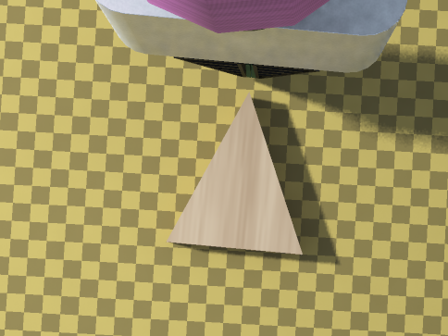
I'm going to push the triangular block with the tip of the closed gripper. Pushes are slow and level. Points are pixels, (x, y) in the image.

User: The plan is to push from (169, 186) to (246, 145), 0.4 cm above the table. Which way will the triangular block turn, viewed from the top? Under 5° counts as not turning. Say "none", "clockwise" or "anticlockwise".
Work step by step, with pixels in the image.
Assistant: In the image, it goes mostly right.
The center of mass is at (239, 196).
The push's line passes above the center of mass.
Pushing right, above the center of mass, turns it clockwise.
Answer: clockwise
